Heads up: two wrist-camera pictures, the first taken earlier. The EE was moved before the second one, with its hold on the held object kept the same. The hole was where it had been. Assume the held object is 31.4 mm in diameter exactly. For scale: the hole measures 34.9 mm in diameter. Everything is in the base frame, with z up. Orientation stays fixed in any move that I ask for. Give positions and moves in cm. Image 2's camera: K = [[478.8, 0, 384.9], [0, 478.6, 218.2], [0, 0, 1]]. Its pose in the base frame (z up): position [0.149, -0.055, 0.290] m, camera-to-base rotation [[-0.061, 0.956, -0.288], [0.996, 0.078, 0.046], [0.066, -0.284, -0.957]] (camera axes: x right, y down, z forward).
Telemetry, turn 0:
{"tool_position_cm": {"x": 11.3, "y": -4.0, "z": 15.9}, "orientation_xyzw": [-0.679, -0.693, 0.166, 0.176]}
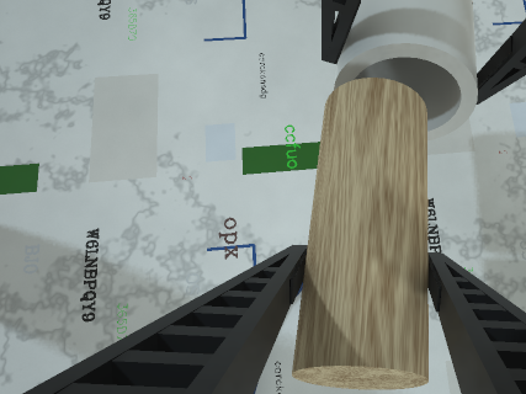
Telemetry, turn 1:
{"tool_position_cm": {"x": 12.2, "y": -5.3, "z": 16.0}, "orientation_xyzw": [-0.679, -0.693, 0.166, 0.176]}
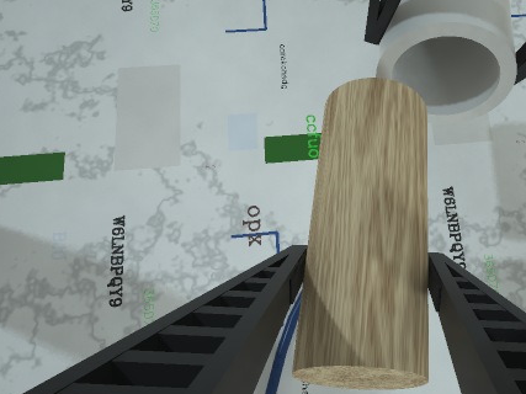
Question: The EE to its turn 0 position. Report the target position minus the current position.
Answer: {"x": -0.9, "y": 1.3, "z": -0.1}
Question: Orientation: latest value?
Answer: [-0.679, -0.693, 0.166, 0.176]
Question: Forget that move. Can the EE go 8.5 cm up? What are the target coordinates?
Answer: {"x": 12.2, "y": -5.3, "z": 24.5}
